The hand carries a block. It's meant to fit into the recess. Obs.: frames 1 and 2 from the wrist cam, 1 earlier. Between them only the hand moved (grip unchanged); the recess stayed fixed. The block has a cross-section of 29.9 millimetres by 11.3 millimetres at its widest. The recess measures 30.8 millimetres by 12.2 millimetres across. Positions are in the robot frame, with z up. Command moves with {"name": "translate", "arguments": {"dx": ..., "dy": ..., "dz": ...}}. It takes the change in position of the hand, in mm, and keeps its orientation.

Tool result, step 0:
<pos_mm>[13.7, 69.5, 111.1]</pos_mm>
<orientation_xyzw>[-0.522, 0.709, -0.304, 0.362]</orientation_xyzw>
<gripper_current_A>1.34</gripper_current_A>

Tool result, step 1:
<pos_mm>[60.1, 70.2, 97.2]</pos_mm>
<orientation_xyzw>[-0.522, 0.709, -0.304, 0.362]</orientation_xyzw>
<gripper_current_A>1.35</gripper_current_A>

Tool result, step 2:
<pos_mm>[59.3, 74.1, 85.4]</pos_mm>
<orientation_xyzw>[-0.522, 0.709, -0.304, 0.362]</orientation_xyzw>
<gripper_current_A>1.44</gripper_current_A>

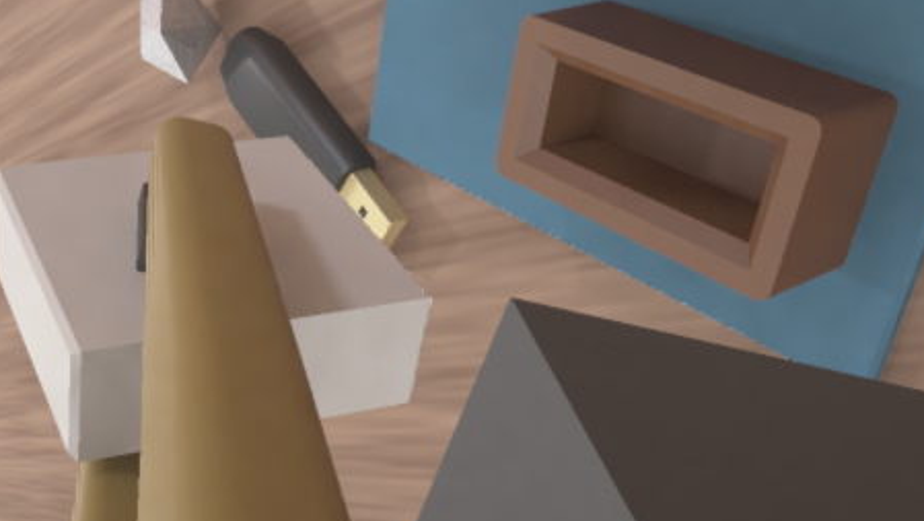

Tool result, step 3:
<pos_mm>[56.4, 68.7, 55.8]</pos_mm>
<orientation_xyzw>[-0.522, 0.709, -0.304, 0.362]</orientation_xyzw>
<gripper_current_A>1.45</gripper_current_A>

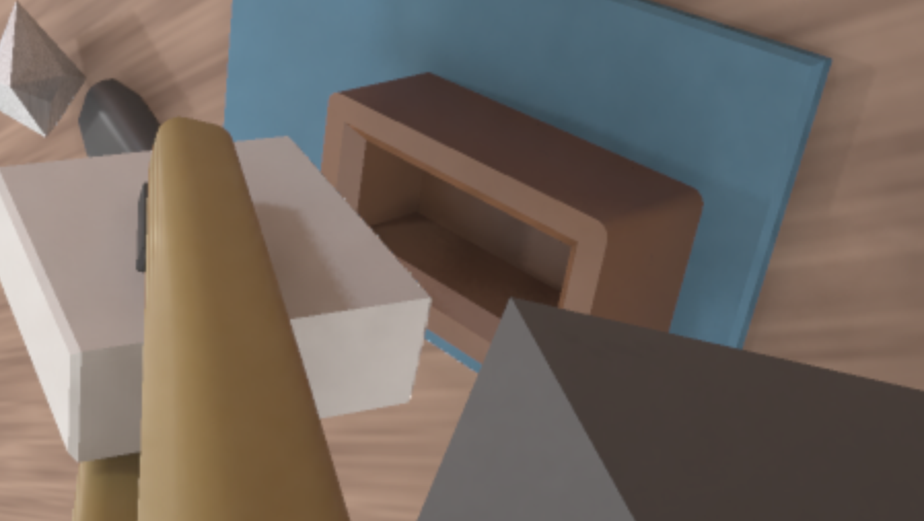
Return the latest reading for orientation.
[-0.522, 0.709, -0.304, 0.362]

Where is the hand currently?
[56.4, 68.7, 55.8]
